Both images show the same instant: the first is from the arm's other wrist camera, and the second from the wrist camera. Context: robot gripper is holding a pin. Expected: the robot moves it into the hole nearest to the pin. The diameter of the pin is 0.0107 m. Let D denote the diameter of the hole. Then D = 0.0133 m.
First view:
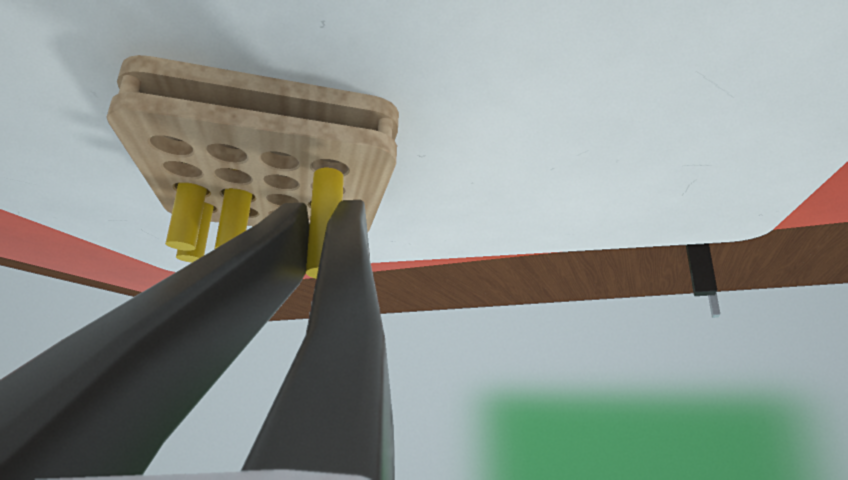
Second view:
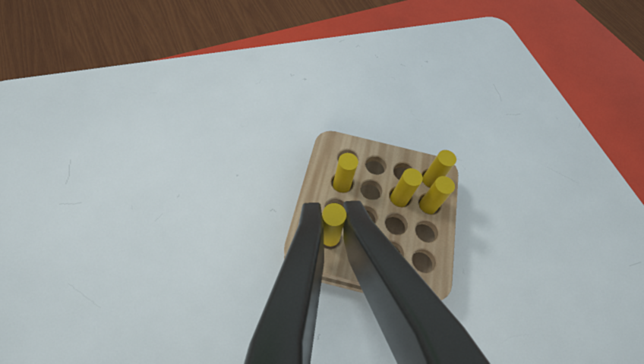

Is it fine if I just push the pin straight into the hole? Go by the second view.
Not yet. Swing the pin's tail end 6° further from the camera, pivoting on its leading end. Then guide it straight in.

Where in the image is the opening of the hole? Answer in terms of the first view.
(329,168)

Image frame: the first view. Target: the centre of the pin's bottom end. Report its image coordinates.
(328,175)

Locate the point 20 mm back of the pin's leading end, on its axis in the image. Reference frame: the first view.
(325,225)

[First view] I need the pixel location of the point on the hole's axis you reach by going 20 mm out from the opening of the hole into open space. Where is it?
(324,219)

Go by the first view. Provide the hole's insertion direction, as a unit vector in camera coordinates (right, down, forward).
[0.02, -0.94, 0.34]

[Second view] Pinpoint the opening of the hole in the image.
(329,237)

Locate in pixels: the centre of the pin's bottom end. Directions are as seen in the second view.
(330,236)

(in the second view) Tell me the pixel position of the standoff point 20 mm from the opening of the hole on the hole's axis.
(333,223)

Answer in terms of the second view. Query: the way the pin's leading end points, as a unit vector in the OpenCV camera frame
[-0.04, 0.39, 0.92]

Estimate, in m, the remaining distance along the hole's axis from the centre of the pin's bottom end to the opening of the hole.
0.003 m

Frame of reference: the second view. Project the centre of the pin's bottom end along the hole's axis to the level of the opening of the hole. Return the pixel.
(329,238)

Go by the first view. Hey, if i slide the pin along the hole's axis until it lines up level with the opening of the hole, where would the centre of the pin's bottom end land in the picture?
(329,167)

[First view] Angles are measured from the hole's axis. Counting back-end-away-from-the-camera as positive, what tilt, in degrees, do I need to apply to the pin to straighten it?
6 degrees

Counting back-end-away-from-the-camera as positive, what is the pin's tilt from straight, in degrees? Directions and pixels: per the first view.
-6 degrees
